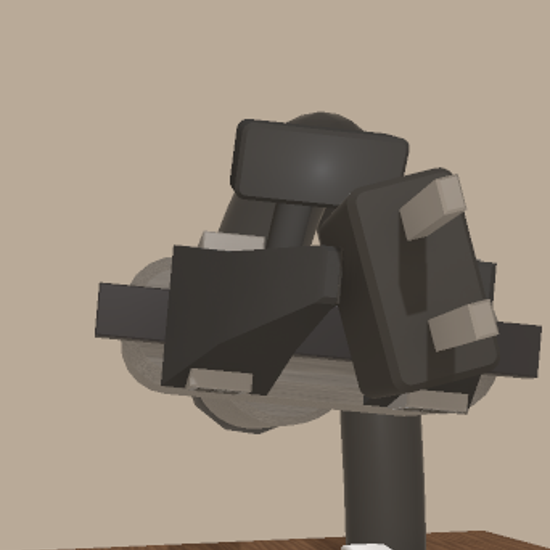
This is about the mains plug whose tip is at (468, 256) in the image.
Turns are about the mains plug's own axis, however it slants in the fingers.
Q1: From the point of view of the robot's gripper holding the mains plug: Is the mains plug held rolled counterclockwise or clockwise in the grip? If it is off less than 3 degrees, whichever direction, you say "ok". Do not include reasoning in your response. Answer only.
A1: Clockwise
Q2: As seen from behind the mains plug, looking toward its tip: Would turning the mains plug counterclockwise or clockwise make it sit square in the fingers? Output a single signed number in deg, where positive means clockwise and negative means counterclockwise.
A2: -20
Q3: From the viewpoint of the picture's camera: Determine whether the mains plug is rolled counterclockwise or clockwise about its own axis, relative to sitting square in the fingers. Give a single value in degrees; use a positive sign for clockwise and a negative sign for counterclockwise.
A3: -20
